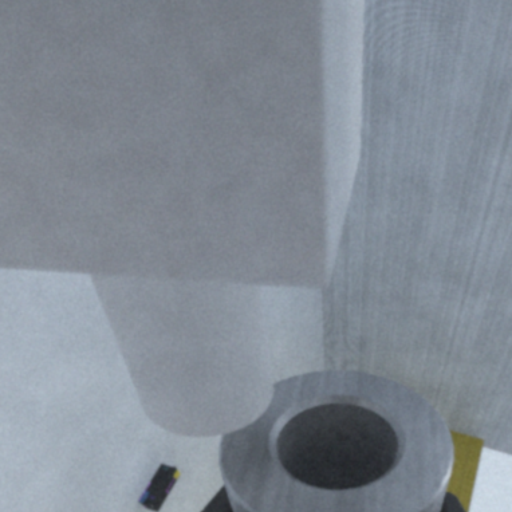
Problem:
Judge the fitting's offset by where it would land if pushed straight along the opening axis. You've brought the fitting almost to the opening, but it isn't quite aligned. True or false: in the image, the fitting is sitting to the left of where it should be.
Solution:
True
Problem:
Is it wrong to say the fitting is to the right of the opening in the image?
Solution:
Yes
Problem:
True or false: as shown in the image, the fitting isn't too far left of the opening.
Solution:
False
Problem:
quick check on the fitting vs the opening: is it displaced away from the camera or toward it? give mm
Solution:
away from the camera, 6 mm
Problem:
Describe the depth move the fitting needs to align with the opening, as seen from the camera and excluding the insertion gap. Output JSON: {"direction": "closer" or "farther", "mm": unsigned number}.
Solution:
{"direction": "closer", "mm": 6}
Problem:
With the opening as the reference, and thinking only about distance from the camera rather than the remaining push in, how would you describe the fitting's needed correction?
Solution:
Closer to the camera
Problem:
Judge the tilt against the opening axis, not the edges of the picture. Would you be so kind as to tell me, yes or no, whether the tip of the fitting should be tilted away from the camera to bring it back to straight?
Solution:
Yes
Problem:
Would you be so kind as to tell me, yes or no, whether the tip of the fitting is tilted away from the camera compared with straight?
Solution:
No
